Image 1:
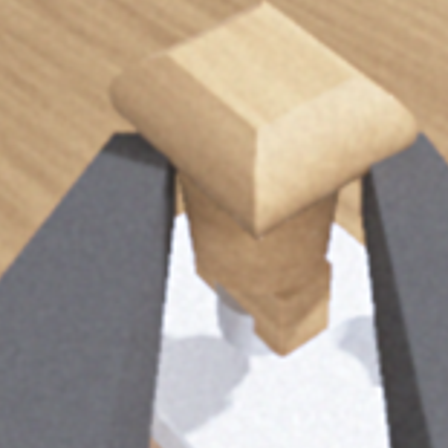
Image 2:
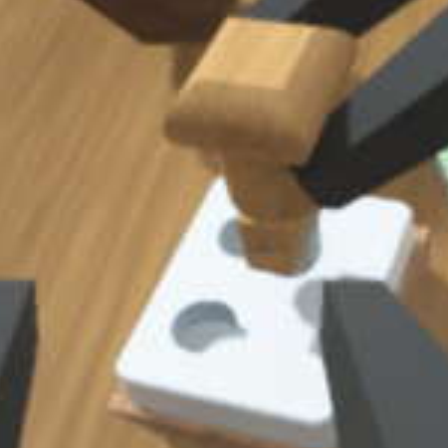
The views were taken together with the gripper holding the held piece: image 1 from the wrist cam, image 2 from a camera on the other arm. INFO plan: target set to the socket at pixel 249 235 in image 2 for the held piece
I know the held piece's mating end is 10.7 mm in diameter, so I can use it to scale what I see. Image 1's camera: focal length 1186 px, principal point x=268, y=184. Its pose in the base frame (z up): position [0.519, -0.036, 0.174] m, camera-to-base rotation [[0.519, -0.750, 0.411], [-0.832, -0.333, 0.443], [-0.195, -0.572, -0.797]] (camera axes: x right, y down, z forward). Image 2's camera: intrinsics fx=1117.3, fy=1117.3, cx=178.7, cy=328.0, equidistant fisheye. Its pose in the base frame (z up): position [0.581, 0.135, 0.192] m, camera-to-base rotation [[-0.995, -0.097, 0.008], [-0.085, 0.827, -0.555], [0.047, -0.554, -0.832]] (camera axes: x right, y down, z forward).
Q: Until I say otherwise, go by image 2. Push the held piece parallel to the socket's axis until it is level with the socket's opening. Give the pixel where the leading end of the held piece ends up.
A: x=294, y=280
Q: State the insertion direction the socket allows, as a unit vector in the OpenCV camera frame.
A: [0.19, 0.62, 0.76]
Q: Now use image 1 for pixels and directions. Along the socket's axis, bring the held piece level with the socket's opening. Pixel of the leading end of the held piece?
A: x=260, y=354
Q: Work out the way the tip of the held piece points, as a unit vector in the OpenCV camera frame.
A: [0.00, 0.70, 0.72]
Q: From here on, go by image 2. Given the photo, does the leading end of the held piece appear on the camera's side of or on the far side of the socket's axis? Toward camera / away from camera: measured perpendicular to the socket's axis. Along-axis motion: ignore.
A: Camera's side
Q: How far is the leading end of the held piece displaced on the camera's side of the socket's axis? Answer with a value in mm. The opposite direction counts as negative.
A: 12.4
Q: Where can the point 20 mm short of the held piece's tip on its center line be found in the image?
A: x=276, y=167
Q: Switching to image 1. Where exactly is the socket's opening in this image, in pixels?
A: x=369, y=349
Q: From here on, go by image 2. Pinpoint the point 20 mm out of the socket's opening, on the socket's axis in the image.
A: x=231, y=150
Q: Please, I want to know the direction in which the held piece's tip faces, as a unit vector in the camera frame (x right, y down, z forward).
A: [0.18, 0.63, 0.75]
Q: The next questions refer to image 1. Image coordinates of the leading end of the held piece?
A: x=260, y=326
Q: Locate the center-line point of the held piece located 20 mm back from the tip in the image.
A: x=260, y=214
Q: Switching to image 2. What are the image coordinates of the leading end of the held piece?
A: x=290, y=257
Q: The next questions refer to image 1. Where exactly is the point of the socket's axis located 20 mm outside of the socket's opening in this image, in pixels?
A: x=380, y=243
